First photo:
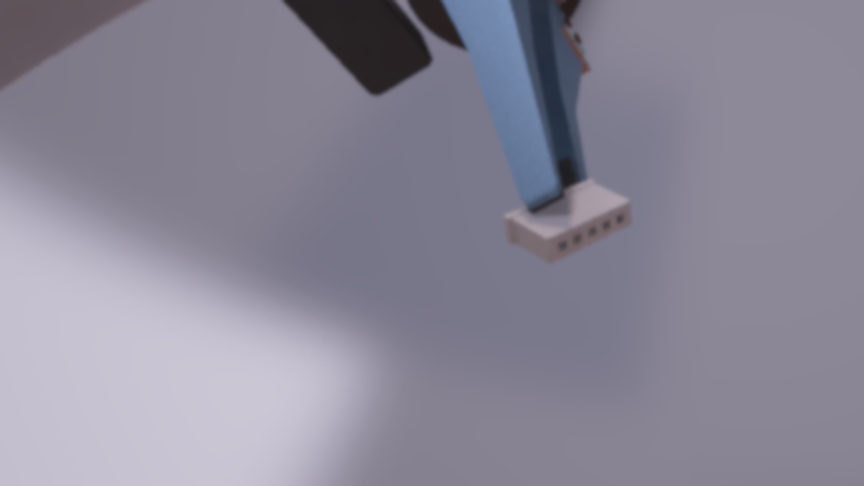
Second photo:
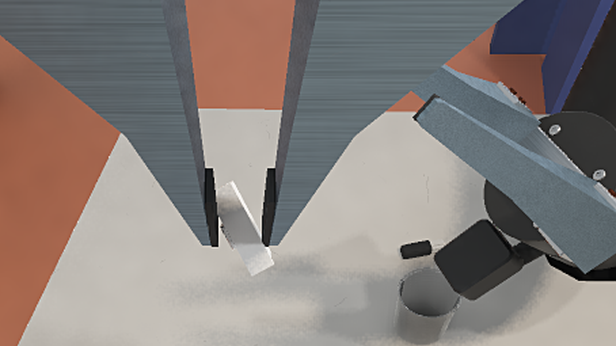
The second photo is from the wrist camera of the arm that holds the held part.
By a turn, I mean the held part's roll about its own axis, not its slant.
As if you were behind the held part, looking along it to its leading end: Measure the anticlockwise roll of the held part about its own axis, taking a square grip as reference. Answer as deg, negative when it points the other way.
29
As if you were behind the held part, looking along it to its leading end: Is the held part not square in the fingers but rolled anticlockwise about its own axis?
yes
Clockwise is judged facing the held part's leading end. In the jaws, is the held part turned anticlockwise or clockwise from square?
clockwise
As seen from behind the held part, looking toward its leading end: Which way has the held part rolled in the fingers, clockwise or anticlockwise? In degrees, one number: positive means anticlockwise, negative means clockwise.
29
